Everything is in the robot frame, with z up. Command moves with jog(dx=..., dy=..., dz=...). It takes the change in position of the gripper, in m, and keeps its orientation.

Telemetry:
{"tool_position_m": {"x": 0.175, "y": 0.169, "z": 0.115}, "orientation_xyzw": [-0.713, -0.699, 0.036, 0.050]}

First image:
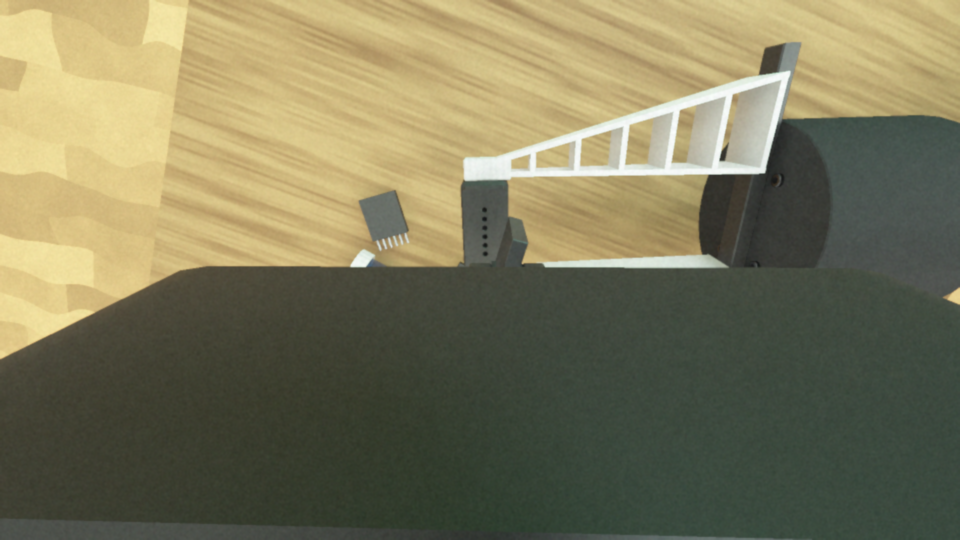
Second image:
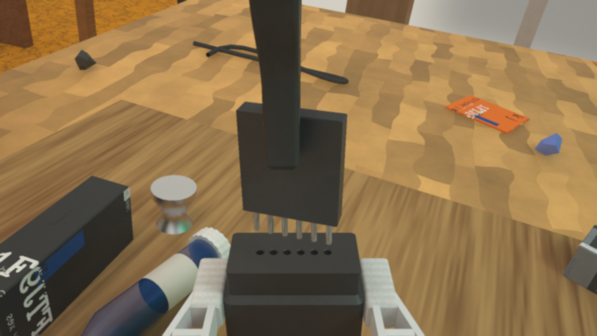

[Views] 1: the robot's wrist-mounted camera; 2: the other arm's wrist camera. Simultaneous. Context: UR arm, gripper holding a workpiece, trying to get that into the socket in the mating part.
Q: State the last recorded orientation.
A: [-0.713, -0.699, 0.036, 0.050]

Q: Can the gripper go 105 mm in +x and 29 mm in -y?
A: jog(dx=0.105, dy=-0.029, dz=0.000)
